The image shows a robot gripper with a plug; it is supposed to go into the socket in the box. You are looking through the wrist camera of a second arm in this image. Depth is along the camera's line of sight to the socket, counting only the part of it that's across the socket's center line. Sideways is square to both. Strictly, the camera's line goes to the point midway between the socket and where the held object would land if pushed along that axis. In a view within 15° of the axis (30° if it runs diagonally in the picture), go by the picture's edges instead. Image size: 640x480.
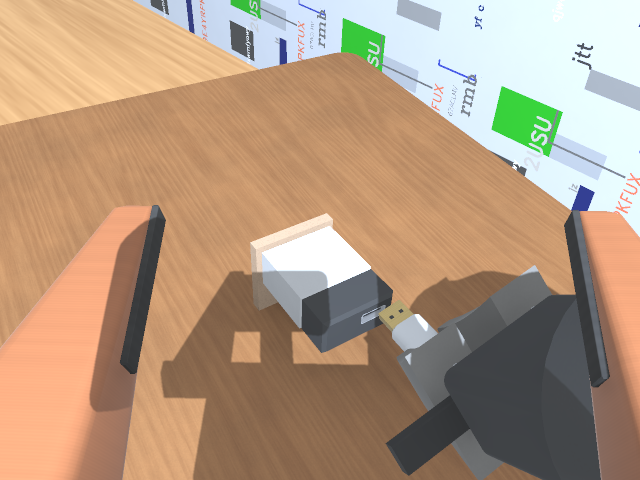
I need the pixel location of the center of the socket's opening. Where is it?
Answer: [373, 314]
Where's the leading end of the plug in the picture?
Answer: [389, 308]
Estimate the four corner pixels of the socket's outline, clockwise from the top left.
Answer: [362, 315], [384, 305], [383, 312], [361, 323]
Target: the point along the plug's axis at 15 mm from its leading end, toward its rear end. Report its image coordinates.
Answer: [409, 330]
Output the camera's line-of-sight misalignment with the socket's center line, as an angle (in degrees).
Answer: 60
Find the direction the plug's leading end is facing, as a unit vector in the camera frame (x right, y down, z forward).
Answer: [-0.53, -0.56, 0.64]
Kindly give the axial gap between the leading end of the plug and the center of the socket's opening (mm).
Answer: 3.5
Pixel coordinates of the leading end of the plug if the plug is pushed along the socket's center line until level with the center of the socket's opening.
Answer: [384, 304]
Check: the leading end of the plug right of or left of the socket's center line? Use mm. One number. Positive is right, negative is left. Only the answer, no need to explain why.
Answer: 6.9
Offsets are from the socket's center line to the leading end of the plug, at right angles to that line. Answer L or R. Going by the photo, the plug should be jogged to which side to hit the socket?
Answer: L
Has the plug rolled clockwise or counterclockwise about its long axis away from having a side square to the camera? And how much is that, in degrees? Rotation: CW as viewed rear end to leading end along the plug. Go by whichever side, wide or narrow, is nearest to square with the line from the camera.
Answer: 20° clockwise
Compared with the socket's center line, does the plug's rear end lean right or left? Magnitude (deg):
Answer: 1° left
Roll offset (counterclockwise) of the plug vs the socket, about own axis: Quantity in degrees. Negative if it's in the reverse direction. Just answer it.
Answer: 13
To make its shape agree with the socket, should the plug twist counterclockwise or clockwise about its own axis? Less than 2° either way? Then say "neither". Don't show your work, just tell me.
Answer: Clockwise
